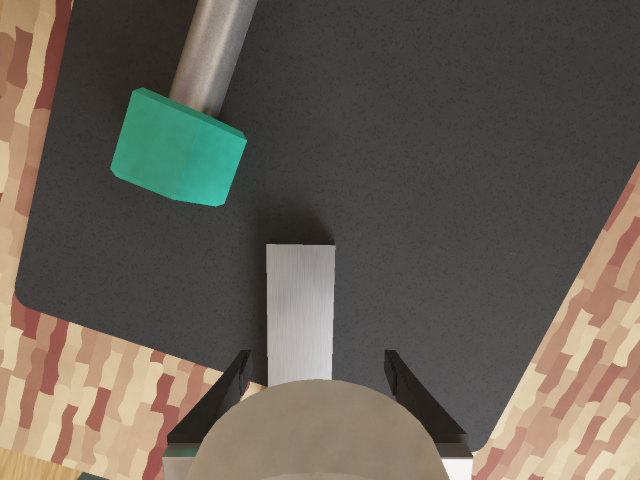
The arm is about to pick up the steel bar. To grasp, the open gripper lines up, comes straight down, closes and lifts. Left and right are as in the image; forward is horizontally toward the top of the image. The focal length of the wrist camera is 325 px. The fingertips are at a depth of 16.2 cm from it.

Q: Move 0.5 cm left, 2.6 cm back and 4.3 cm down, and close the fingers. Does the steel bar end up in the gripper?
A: Yes
